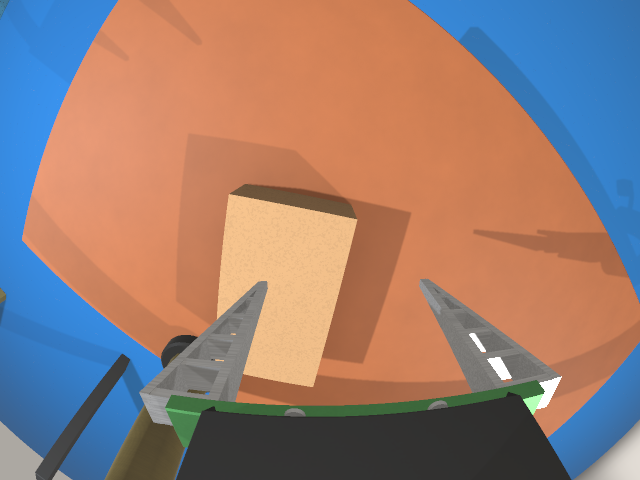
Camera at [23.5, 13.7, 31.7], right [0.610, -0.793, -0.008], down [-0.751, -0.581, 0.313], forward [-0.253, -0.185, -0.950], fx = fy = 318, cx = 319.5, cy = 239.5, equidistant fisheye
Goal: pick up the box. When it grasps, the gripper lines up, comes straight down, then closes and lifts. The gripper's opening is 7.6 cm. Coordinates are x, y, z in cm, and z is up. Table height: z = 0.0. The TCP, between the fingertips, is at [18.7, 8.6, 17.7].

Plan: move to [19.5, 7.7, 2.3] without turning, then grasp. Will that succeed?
No

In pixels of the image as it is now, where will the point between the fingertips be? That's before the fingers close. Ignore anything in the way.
[347, 211]

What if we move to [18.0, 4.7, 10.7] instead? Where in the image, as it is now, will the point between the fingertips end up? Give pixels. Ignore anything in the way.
[374, 277]

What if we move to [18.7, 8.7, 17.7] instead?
[344, 284]

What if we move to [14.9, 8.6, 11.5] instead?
[305, 283]

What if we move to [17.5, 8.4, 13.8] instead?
[330, 271]
